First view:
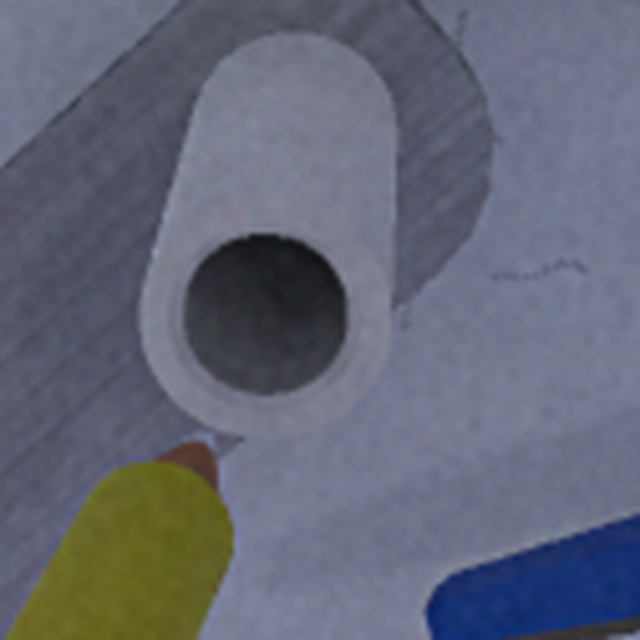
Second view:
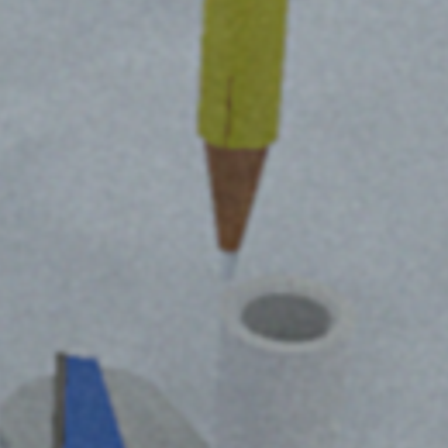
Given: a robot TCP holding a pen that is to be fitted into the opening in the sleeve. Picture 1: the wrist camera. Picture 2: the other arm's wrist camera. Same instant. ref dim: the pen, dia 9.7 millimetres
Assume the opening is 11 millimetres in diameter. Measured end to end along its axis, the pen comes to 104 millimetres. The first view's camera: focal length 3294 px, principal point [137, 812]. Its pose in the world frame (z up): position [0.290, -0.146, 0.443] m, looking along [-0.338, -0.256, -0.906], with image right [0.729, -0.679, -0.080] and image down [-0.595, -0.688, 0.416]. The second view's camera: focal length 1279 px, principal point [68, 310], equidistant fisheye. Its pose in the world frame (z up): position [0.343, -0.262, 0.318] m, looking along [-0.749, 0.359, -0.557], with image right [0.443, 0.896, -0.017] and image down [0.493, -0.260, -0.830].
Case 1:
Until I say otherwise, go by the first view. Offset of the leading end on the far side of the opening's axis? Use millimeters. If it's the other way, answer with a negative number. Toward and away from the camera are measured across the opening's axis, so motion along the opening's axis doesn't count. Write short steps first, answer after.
The first view: leading end at [206, 437], opening at [264, 319]
The second view: leading end at [226, 284], opening at [287, 311]
Let g be the gap along the axis, d the offset away from the first view's camera, and s the offset to the right in the first view
s ≈ -2.4 mm
In the first view it looks 8.3 mm out along the axis: 0.28 g + 0.96 d + 0.02 s = 8.3
In the second view it looks 2.7 mm out along the axis: 0.83 g + 0.14 d - 0.54 s = 2.7
Solving: g = 0.2 mm, d = 8.6 mm
Answer: 8.6
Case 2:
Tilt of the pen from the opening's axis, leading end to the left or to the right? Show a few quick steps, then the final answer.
Leading end at [206, 437]
30 mm back along its center line: [125, 595]
If it were straight, that would be at [175, 598]
The difference has a component of 49.3 px to the left
At about 17.07 px/mm, that's 49.3 / 17.07 = 2.9 mm
Its tail end leans asin(2.9 / 30) = 6° that way, so its leading end points to the right
Answer: Right
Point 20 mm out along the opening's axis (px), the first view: [250, 412]
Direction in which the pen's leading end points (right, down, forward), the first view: [0.18, -0.41, 0.89]
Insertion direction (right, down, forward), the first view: [0.08, -0.42, 0.91]
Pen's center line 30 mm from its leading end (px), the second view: [243, 48]
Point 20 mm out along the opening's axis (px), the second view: [300, 162]
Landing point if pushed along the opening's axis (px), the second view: [226, 285]
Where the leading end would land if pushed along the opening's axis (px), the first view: [206, 436]
